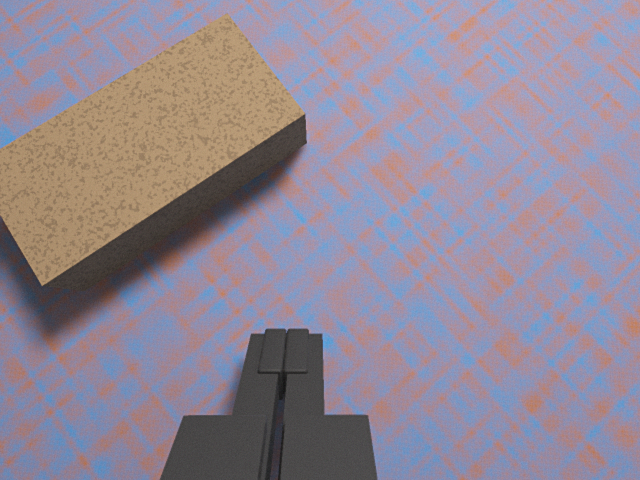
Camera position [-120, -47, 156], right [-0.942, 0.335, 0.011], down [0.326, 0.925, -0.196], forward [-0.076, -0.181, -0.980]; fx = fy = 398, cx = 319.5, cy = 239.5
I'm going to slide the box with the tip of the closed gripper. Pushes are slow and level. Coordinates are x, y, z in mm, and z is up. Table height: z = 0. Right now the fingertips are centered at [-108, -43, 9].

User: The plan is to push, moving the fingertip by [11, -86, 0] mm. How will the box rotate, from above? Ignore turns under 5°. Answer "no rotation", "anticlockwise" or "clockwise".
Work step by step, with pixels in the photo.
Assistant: The push goes from [287, 342] to [190, 141].
In the photo, it goes mostly up.
The center of mass is at [155, 153]. Projected to the push's height, it's at [159, 157].
The push's line passes right of the center of mass.
Pushing up, right of the center of mass, turns it counterclockwise.
Answer: anticlockwise

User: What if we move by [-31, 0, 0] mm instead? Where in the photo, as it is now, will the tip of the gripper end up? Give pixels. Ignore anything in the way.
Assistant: [368, 312]
